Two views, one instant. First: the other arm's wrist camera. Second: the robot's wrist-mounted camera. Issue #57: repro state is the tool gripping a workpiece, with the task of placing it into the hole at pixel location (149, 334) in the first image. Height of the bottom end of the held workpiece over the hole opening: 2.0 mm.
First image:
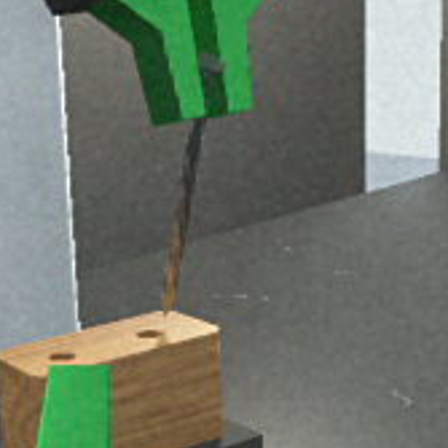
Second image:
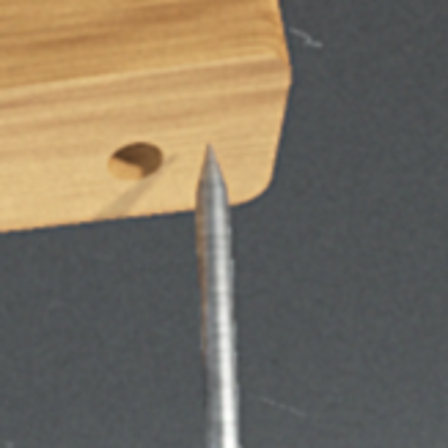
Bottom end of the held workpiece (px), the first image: (165, 316)
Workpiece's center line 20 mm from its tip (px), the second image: (217, 329)
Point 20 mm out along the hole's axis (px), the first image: (144, 251)
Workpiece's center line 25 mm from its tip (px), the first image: (180, 227)
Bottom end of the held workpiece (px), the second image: (209, 144)
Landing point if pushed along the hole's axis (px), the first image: (165, 324)
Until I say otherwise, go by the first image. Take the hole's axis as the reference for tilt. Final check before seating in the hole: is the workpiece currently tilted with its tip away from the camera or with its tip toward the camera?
It is tilted with its tip 18.6° away from the camera.
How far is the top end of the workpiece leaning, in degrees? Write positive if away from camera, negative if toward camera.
-18.6°
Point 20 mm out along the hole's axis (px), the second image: (153, 313)
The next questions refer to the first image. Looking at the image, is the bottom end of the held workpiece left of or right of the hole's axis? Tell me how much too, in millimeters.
4 mm right
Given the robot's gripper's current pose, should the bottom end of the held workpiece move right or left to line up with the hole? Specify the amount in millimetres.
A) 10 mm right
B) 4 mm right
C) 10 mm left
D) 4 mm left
D
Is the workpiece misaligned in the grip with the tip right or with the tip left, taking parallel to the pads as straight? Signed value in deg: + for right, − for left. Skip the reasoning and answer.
-2.4
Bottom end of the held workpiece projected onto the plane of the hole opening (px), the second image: (207, 129)
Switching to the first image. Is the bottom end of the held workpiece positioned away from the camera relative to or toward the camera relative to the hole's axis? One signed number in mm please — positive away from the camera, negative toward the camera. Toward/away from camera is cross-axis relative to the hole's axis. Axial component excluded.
7
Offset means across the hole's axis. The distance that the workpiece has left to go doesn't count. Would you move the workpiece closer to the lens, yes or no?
Yes
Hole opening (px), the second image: (135, 161)
